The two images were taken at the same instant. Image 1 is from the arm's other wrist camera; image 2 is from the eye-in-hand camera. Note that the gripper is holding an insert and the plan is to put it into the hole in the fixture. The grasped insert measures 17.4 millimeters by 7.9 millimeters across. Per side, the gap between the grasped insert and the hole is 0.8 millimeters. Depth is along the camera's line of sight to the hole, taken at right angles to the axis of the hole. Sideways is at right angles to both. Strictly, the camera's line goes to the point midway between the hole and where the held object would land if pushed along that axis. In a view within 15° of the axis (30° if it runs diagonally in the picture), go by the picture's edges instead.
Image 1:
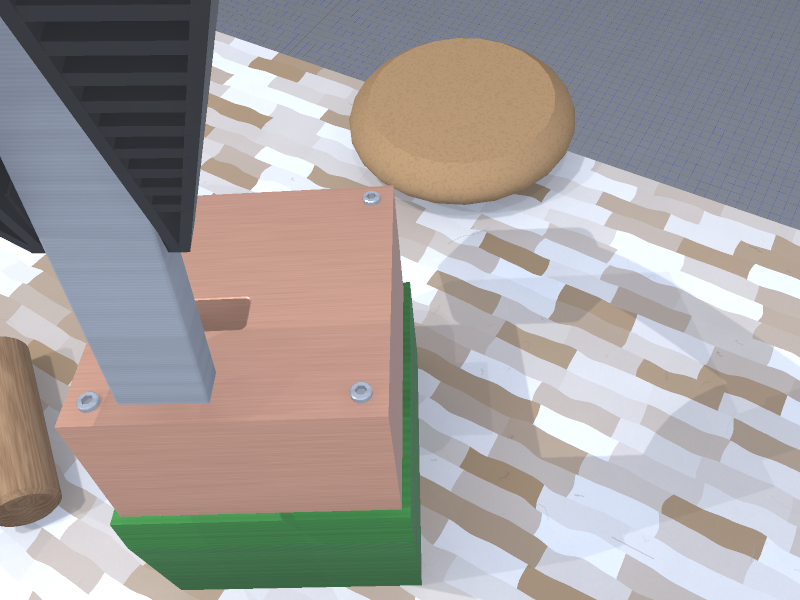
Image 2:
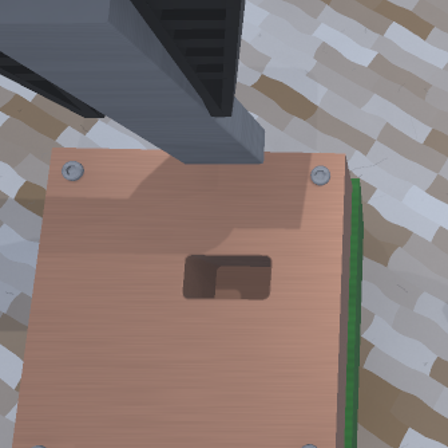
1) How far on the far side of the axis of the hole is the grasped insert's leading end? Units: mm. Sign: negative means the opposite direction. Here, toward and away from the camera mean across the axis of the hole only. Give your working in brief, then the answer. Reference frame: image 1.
Image 1: leading end at [167, 387], hole at [206, 314]
Image 2: leading end at [224, 146], hole at [226, 276]
Let g be the gap along the axis, d the offset away from image 1's camera, and s the offset to the right in image 1
s ≈ -12.8 mm
In image 1 it looks -10.2 mm out along the axis: 0.71 g + 0.7 d + 0.04 s = -10.2
In image 2 it looks 10.1 mm out along the axis: 0.22 g - 0.69 d + 0.69 s = 10.1
Solving: g = 10.2 mm, d = -24.2 mm
Answer: -24.2

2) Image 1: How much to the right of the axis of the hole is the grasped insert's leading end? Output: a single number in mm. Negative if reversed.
-12.8

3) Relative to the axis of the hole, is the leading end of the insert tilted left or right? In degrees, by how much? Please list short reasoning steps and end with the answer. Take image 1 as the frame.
Leading end at [167, 387]
50 mm back along its center line: [84, 169]
If it were straight, that would be at [59, 173]
The difference has a component of 24.7 px right
At about 7.58 px/mm, that's 24.7 / 7.58 = 3.3 mm
Its tail end leans asin(3.3 / 50) = 4° that way, so its leading end points left
Answer: 4° left

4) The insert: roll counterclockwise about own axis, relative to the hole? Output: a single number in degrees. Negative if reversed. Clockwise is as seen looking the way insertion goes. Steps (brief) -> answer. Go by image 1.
Across its leading end, its midline runs from [121, 387] to [213, 386]
Matched to the hole, that would run from [121, 386] to [213, 387]
So it's rolled about 1° counterclockwise
Answer: 1

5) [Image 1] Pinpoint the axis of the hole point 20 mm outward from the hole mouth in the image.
[180, 249]

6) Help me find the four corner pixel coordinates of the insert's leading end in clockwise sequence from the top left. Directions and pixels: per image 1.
[126, 371], [216, 370], [209, 403], [115, 404]

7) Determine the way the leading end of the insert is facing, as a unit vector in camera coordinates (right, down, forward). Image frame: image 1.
[0.01, 0.69, 0.72]

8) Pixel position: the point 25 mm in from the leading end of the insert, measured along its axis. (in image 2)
[185, 114]

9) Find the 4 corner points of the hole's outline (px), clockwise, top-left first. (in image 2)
[185, 254], [271, 255], [268, 299], [181, 298]

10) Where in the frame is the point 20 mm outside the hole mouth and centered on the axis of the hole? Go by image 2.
[204, 269]

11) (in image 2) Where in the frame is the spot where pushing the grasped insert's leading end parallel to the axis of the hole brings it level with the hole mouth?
[234, 157]

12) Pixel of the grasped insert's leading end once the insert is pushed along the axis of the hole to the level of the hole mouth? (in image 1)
[182, 417]
